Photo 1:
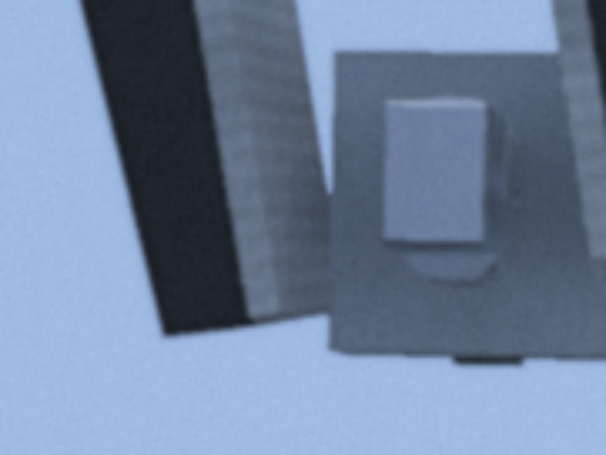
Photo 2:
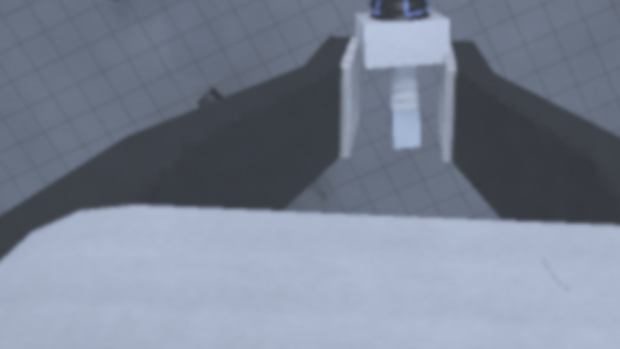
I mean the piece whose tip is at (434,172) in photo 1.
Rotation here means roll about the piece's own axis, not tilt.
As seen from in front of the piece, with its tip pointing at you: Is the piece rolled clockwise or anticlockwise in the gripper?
clockwise
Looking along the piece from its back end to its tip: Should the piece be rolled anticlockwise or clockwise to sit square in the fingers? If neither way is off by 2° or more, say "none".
clockwise
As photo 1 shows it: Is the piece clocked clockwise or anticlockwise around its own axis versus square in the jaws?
clockwise
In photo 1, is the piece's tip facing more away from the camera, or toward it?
toward
